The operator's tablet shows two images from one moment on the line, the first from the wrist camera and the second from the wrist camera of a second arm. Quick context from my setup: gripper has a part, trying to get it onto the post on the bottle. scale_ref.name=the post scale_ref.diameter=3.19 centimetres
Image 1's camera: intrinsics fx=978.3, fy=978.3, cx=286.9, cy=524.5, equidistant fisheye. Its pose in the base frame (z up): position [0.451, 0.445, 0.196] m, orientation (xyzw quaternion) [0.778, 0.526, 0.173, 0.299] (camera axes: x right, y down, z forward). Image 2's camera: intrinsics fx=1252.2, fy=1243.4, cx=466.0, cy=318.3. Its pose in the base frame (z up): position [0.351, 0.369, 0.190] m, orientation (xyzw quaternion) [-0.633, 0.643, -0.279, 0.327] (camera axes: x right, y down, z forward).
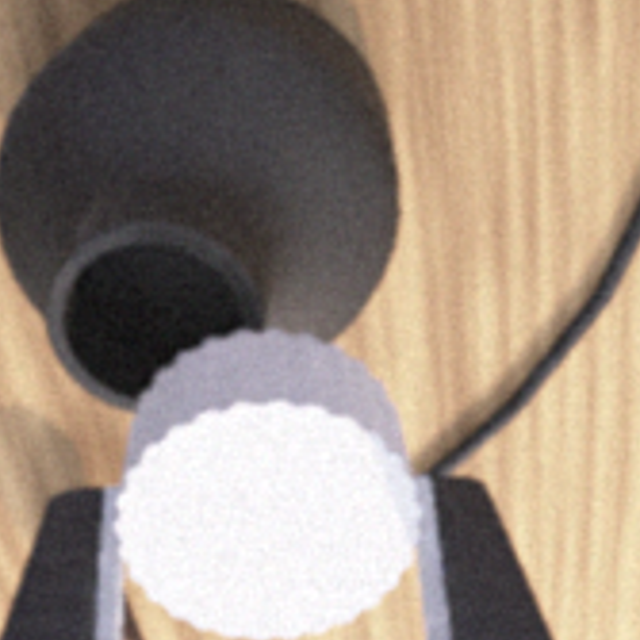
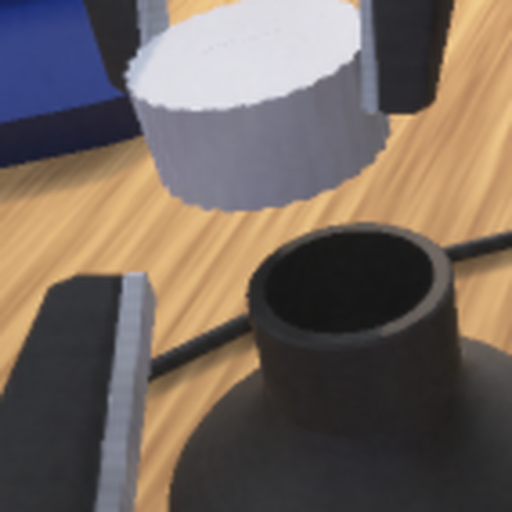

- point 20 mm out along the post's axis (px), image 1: [126, 404]
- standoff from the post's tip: 14.2 mm

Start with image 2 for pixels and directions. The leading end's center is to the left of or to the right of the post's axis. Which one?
left

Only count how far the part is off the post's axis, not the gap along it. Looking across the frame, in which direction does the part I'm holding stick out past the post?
To the left.

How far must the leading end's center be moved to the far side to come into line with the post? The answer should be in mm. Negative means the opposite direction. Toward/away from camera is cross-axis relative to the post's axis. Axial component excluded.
-18.6

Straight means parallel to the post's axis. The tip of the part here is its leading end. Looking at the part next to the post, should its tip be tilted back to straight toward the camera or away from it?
Its tip should be tilted back away from the camera.
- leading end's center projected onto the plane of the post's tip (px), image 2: [289, 220]
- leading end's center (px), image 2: [275, 146]
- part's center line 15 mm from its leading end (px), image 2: [251, 60]
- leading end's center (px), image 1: [266, 451]
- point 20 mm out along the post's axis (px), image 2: [331, 168]
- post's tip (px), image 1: [151, 326]
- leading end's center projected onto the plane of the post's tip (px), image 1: [272, 394]

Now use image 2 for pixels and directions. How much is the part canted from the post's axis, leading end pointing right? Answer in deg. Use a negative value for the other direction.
4
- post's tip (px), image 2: [349, 279]
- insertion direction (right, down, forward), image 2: [0.07, 0.77, 0.63]
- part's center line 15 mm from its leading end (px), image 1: [268, 522]
